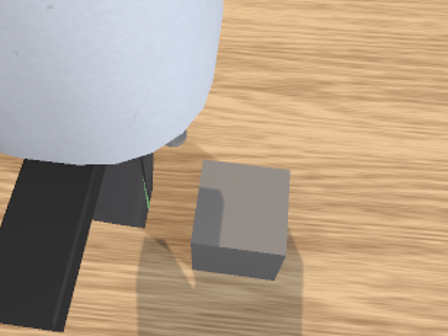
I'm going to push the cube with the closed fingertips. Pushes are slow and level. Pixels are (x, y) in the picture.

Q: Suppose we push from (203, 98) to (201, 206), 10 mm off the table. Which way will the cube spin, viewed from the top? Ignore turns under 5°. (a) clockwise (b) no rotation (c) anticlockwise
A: c
